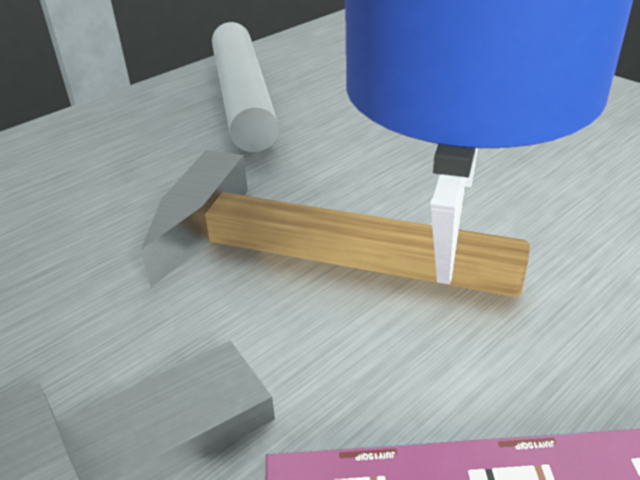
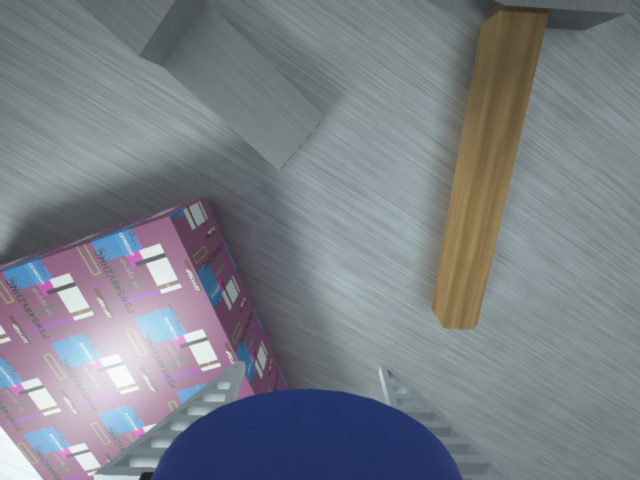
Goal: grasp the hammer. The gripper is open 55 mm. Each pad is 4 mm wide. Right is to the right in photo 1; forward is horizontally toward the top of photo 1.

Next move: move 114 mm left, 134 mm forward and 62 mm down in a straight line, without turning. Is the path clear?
Yes.
